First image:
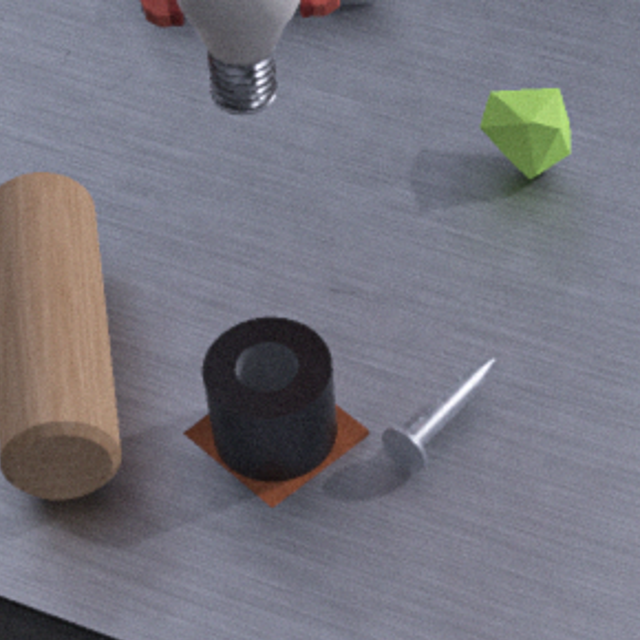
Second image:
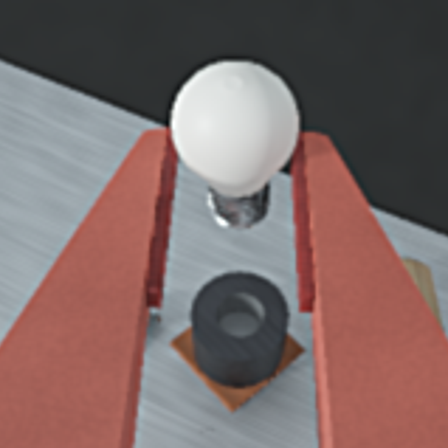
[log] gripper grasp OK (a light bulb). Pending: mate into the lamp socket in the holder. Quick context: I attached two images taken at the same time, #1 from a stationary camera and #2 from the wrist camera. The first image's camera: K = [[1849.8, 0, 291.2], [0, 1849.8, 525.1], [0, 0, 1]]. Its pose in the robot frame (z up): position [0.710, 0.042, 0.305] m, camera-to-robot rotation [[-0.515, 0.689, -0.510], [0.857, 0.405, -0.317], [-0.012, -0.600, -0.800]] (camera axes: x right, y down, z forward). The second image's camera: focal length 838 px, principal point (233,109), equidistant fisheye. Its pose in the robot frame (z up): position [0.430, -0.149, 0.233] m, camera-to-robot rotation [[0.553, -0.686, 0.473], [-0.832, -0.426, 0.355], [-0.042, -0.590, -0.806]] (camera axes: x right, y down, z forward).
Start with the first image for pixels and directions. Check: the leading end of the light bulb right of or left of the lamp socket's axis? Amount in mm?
right, 1.9 mm

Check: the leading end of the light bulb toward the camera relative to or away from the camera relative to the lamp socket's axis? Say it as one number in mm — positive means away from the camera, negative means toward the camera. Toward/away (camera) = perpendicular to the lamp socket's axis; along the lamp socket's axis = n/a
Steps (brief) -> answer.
The first image: leading end at (243,93), lamp socket at (267,367)
The second image: leading end at (240,204), lamp socket at (240,314)
Let g be the gap along the axis, d the offset away from the first image's camera, and s the offset to the right in the first image
s ≈ 1.9 mm
In the first image it looks 48.1 mm out along the axis: 0.63 g + 0.78 d = 48.1
In the second image it looks 21.4 mm out along the axis: 0.42 g - 0.9 d - 0.09 s = 21.4
Solving: g = 67.2 mm, d = 7.4 mm
So: 7.4
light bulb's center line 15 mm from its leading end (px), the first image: (240,27)
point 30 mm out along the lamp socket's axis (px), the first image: (254,268)
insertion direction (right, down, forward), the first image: [0.07, 0.56, 0.83]
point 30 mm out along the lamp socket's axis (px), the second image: (242,261)
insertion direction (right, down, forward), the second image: [-0.02, 0.63, 0.78]
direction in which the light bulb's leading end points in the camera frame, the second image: [0.04, 0.63, 0.77]
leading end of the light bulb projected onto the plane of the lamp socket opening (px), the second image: (234,340)
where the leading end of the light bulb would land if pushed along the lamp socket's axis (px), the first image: (272,337)

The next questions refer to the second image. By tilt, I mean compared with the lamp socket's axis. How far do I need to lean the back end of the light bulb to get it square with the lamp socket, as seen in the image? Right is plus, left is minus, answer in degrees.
3°

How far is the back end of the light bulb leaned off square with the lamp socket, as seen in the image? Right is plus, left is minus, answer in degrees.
-3°
